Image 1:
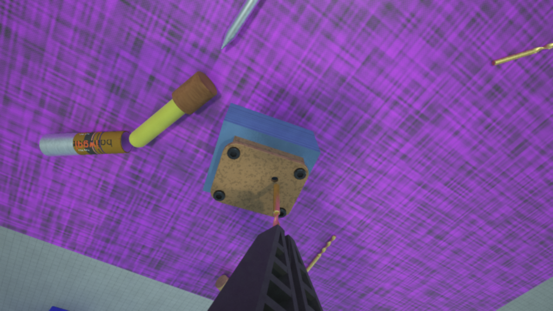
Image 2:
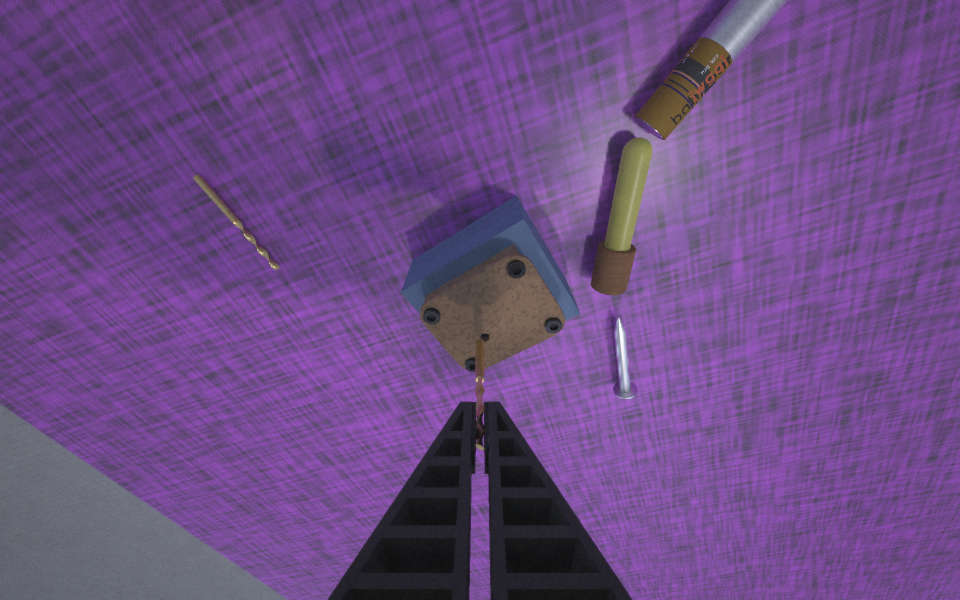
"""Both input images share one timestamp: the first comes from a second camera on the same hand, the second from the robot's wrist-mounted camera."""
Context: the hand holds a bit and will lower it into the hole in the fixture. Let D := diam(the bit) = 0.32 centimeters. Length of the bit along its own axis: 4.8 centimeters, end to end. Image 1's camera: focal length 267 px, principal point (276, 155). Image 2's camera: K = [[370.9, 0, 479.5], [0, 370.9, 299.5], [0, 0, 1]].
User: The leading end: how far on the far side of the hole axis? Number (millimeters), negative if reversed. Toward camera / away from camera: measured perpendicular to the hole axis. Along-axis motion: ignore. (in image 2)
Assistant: 0
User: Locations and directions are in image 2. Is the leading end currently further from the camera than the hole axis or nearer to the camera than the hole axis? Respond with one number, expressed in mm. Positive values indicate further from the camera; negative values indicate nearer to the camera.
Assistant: 0
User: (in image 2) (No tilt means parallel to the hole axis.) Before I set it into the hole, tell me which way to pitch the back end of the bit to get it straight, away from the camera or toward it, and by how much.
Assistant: Away from the camera by 2°
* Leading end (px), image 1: (276, 185)
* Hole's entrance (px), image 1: (274, 179)
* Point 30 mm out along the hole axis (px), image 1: (275, 217)
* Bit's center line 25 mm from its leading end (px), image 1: (276, 218)
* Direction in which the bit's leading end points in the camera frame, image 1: [0.00, -0.49, 0.87]
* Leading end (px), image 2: (480, 342)
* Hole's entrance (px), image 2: (484, 337)
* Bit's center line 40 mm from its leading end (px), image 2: (480, 423)
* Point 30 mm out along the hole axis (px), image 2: (485, 393)
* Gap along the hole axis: 3 mm
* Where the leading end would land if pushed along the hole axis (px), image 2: (480, 337)
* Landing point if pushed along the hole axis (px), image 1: (276, 182)
